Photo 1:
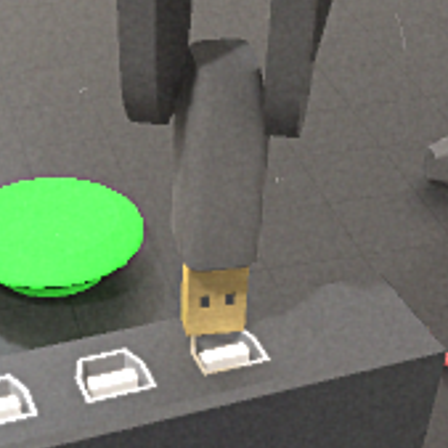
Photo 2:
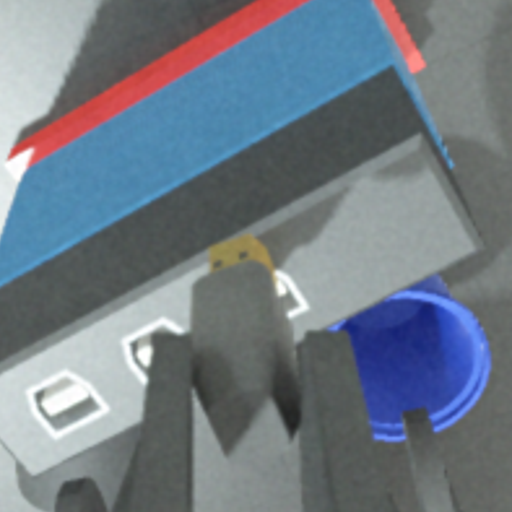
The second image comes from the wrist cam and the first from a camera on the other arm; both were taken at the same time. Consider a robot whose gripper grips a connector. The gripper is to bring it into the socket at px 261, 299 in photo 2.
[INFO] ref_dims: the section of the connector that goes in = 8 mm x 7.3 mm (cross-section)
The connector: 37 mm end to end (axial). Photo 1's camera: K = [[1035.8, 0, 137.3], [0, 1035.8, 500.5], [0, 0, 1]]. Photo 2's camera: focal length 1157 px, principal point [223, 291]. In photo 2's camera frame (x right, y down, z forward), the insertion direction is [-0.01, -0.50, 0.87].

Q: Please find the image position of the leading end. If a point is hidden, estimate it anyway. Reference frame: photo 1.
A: [210, 318]
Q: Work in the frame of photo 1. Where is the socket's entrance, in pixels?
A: [225, 348]
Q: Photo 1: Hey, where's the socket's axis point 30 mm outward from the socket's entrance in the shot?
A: [237, 141]
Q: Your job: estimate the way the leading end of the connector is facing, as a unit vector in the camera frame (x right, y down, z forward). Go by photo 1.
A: [0.01, 0.69, 0.73]
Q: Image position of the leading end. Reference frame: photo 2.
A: [239, 262]
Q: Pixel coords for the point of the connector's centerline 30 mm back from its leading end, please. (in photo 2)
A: [246, 391]
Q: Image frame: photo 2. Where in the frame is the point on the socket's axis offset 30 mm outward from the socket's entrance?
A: [271, 434]
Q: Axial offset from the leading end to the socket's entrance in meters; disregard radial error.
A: 0.0002 m
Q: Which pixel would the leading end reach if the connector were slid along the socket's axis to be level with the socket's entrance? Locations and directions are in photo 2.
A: [239, 261]
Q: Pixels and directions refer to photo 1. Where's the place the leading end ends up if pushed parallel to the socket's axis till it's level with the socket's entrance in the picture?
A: [210, 319]
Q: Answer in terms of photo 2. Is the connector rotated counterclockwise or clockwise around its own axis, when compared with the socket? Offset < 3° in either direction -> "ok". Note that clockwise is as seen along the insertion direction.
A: Clockwise
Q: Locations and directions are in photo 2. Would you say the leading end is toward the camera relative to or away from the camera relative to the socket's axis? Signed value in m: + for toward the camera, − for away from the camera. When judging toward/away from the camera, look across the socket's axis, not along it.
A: 0.0059
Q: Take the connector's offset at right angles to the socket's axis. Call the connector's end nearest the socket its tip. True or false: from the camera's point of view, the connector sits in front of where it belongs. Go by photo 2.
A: True
